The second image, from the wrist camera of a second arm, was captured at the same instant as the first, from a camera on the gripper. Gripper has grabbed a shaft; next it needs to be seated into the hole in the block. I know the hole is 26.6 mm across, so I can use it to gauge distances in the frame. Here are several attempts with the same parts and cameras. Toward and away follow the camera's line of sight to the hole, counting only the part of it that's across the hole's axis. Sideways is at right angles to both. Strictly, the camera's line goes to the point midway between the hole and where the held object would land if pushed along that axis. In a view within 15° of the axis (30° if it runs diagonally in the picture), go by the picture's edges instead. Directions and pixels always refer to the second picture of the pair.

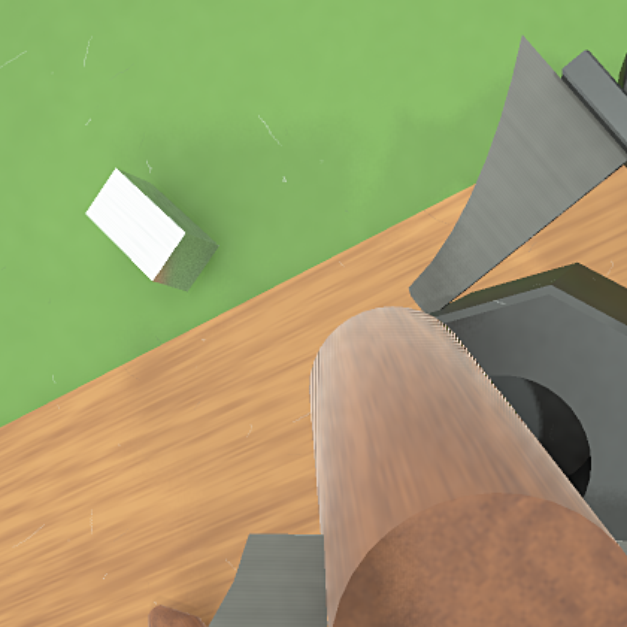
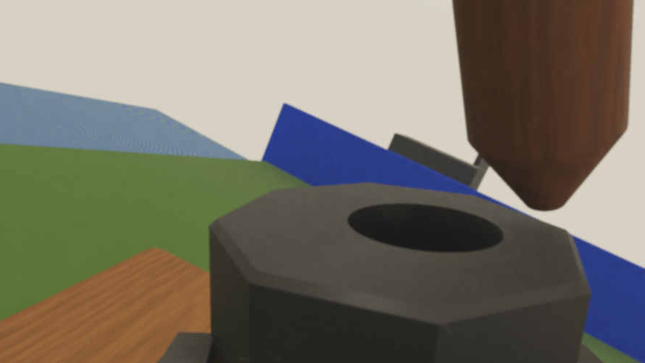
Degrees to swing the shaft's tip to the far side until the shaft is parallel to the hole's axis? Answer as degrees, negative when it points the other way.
-17
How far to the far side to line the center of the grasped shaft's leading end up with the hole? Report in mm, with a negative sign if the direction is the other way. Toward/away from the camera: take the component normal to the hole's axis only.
-14
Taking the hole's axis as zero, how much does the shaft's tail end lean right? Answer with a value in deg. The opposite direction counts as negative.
-11
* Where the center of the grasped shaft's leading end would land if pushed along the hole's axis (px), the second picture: (542, 218)
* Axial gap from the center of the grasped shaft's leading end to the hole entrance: 3 mm

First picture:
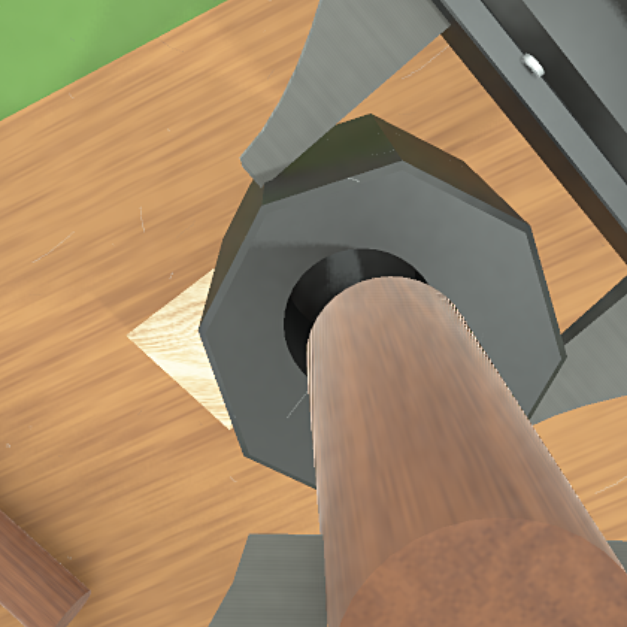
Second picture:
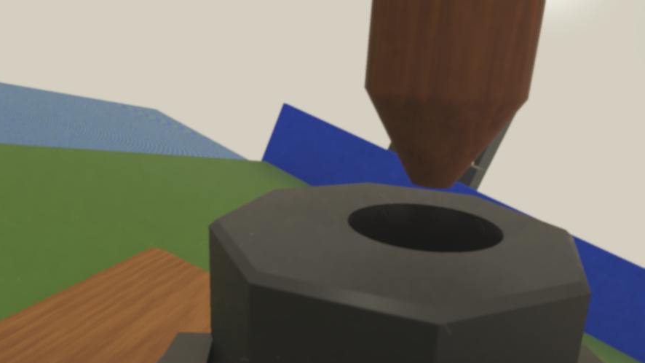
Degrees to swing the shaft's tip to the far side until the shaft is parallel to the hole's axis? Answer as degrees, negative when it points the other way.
-1
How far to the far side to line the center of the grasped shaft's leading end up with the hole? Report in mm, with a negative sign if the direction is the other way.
3
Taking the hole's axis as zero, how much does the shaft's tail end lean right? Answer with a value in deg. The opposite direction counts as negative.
2
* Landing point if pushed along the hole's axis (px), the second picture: (426, 230)
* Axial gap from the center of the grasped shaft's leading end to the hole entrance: 8 mm

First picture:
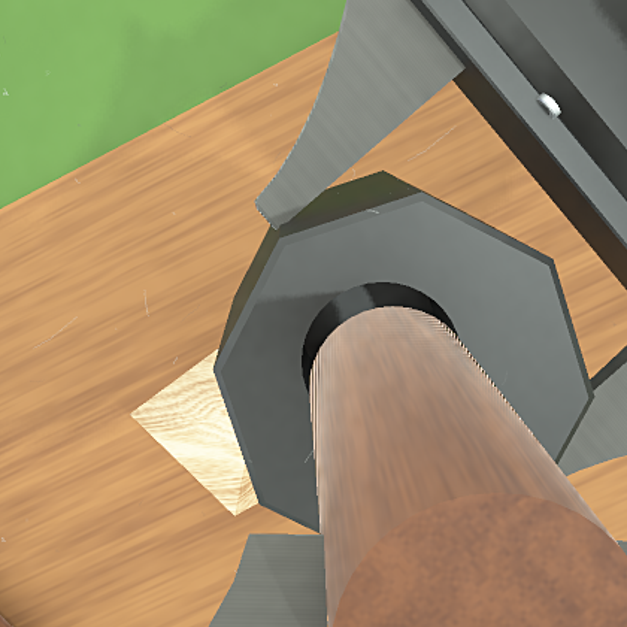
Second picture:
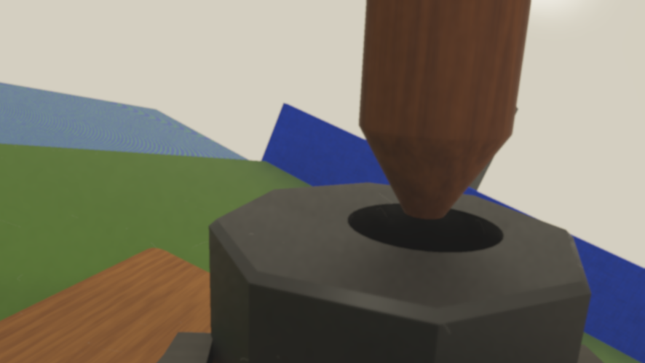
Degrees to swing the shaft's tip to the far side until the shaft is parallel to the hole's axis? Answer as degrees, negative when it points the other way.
0
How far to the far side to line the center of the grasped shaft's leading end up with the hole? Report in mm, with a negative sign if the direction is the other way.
0
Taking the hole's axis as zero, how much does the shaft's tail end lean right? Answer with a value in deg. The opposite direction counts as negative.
0
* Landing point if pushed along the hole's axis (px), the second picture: (422, 224)
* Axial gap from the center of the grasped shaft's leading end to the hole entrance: 2 mm
